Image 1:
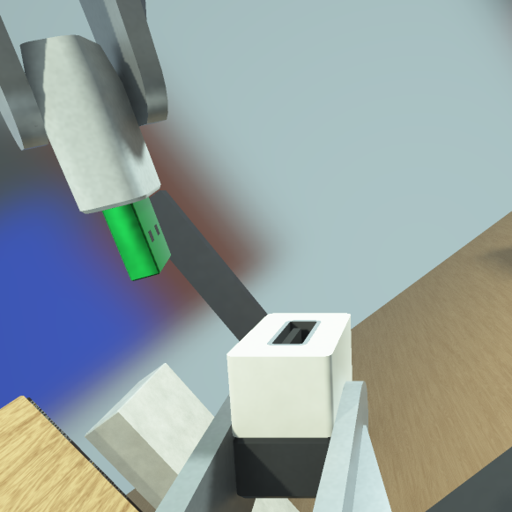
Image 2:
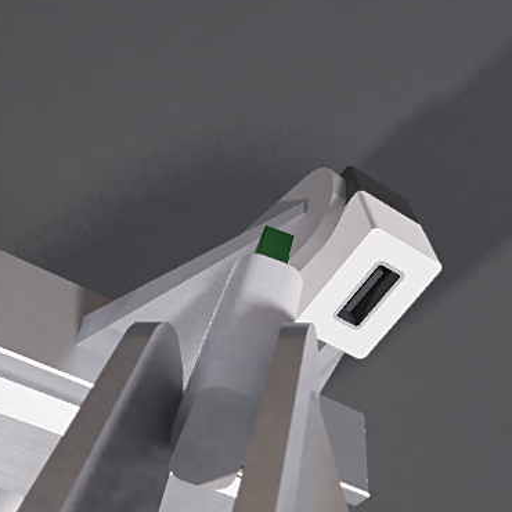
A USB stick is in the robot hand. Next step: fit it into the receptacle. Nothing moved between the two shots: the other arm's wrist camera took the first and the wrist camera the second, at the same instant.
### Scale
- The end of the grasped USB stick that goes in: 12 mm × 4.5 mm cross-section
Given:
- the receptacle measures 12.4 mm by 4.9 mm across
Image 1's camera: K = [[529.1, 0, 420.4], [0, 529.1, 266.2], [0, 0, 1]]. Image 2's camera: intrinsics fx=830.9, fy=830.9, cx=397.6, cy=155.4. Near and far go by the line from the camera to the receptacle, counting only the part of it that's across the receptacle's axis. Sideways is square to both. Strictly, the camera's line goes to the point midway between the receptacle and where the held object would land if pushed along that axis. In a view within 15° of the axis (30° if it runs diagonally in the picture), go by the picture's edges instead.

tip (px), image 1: x=152, y=268
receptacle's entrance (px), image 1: x=295, y=332
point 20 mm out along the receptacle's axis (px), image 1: x=290, y=213
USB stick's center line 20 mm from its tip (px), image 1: x=105, y=150
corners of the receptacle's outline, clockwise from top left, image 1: x=290, y=321, x=317, y=321, x=302, y=344, x=271, y=344
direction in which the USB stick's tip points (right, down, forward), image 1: [0.21, 0.92, 0.32]
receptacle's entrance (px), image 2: x=368, y=295
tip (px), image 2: x=266, y=261
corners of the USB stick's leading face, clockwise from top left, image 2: x=266, y=223, x=295, y=234, x=267, y=297, x=239, y=286
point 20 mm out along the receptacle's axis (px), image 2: x=395, y=372
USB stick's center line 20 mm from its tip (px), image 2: x=242, y=348
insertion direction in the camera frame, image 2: [-0.24, -0.44, 0.87]
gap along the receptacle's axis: 10.7 mm
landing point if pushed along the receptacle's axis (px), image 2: x=259, y=224
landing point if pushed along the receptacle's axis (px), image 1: x=158, y=328
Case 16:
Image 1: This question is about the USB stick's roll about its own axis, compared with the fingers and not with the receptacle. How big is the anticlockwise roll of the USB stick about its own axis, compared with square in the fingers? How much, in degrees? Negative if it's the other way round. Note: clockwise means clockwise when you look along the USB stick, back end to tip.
-23.9
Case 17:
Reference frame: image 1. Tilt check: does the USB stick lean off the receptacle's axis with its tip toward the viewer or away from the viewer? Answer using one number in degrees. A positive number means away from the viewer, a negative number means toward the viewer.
+3.7
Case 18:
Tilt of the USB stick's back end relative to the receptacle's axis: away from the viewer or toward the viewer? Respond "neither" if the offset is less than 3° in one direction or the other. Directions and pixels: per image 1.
toward
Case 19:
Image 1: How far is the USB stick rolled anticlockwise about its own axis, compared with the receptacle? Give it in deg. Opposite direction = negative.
+16.0
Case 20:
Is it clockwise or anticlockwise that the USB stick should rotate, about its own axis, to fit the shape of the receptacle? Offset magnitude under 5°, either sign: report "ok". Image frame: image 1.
clockwise
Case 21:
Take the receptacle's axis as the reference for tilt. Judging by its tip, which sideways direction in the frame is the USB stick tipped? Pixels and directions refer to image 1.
Right
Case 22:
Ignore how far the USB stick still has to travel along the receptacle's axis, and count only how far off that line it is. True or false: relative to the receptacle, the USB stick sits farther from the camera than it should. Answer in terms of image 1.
True
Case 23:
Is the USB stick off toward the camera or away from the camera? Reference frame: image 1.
away from the camera
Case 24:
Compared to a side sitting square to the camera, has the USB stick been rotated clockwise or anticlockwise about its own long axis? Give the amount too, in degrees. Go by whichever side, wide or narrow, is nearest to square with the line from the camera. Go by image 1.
14.1° clockwise
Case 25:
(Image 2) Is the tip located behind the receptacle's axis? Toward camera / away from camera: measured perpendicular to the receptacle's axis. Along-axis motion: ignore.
no
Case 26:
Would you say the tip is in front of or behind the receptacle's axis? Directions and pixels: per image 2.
in front
